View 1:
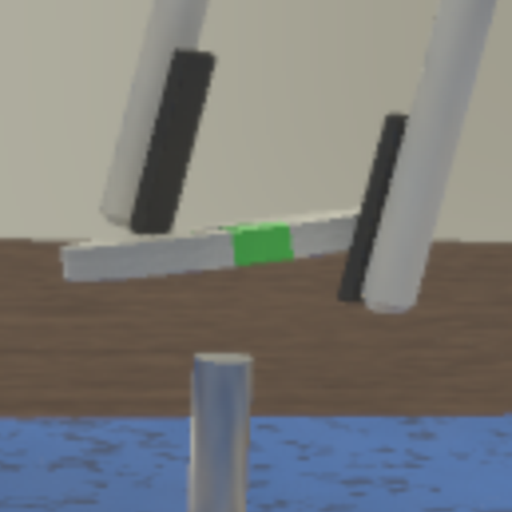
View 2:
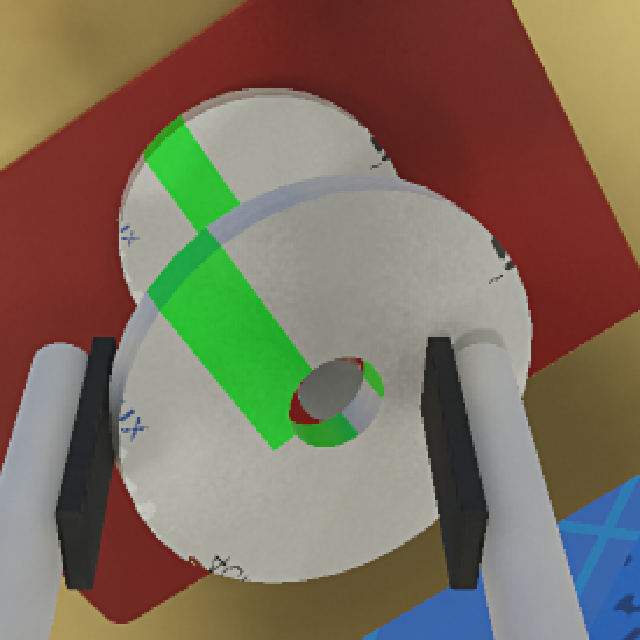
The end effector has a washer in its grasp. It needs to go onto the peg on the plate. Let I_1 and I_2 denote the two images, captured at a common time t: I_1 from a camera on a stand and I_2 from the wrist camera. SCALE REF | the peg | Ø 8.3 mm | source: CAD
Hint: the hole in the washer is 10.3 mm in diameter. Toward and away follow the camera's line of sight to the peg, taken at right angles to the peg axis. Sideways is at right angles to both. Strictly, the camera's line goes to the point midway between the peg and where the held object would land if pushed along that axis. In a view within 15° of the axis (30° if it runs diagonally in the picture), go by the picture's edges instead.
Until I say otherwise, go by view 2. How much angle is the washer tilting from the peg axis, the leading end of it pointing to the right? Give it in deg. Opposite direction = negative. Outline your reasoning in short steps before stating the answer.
Leading end at (318, 381)
10 mm back along its center line: (360, 431)
If it were straight, that would be at (340, 432)
The difference has a component of 18.3 px to the right
At about 10.55 px/mm, that's 18.3 / 10.55 = 1.7 mm
Its tail end leans asin(1.7 / 10) = 10° that way, so its leading end points to the left
Answer: -10
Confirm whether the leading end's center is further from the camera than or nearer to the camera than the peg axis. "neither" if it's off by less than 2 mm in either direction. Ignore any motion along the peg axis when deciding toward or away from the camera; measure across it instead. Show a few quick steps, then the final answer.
View 2: leading end at (318, 381), peg at (333, 391)
View 1: leading end at (225, 261), peg at (223, 357)
Let g be the gap along the axis, d the offset away from view 2's camera, and s the offset to the right in view 2
s ≈ -1.0 mm
In view 2 it looks -1.6 mm out along the axis: 0.55 g + 0.84 d + 0.01 s = -1.6
In view 1 it looks 13.2 mm out along the axis: 0.98 g + 0.17 d + 0.02 s = 13.2
Solving: g = 15.6 mm, d = -12.1 mm
Answer: Nearer
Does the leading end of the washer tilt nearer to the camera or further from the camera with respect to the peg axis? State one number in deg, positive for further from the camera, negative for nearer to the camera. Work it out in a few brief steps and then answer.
Leading end at (318, 381)
10 mm back along its center line: (360, 431)
If it were straight, that would be at (340, 432)
The difference has a component of 7.7 px further from the camera
At about 8.61 px/mm, that's 7.7 / 8.61 = 0.9 mm
Its tail end leans asin(0.9 / 10) = 5° that way, so its leading end points nearer to the camera
Answer: -5
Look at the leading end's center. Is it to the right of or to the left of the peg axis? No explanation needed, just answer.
Left
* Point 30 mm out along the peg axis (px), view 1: (232, 145)
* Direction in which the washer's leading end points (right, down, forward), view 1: [0.12, 0.99, 0.08]
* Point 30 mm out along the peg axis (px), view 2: (402, 545)
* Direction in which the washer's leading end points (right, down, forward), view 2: [-0.37, -0.49, 0.79]
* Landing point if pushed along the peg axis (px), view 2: (289, 313)
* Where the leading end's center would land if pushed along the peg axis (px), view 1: (220, 372)
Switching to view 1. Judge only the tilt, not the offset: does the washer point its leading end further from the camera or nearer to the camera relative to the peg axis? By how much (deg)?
6° nearer
